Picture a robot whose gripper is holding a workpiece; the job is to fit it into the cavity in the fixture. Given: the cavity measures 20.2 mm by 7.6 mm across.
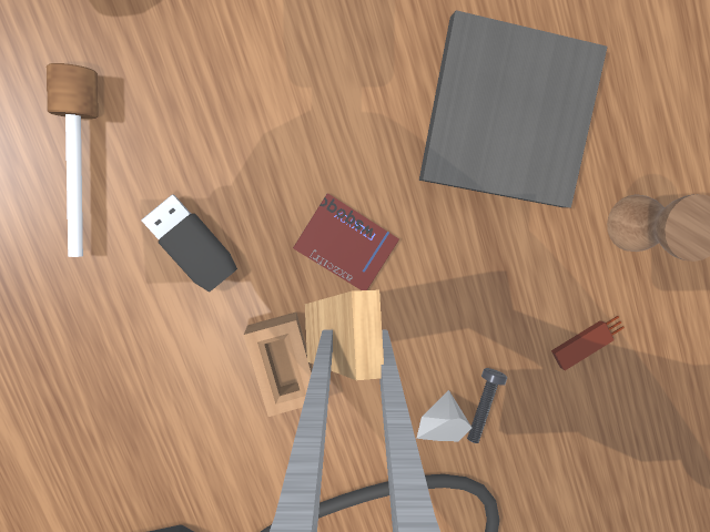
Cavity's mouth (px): (282, 369)
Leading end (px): (315, 332)
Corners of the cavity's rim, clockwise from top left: (263, 345), (284, 339), (300, 392), (279, 398)
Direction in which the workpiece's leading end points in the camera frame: [-0.25, 0.12, 0.96]
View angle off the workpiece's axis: 10°
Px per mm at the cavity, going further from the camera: 2.7
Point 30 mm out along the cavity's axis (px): (279, 402)
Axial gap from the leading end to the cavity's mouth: 11 mm
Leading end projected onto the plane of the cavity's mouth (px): (314, 323)
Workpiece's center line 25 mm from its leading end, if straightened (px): (318, 355)

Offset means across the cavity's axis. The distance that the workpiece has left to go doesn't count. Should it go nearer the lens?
No

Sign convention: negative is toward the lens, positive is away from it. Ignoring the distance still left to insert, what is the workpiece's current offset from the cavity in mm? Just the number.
-16

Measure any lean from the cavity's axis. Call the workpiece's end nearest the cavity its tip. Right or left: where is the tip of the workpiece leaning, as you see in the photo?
left

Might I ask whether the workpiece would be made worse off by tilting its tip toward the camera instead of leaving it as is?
No

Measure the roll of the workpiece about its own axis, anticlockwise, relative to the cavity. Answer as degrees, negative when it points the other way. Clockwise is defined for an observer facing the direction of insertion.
-14
